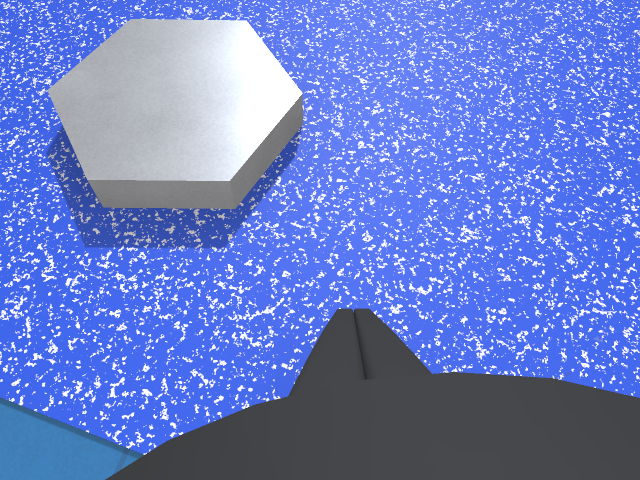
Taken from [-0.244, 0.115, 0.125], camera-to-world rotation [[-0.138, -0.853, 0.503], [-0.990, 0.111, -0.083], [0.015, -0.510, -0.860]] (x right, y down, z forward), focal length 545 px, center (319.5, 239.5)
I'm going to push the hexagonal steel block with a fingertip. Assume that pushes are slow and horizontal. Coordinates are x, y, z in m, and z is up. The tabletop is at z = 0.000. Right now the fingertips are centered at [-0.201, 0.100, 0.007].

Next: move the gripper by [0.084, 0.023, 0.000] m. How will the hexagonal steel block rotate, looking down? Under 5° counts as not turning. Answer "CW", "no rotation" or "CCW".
CCW
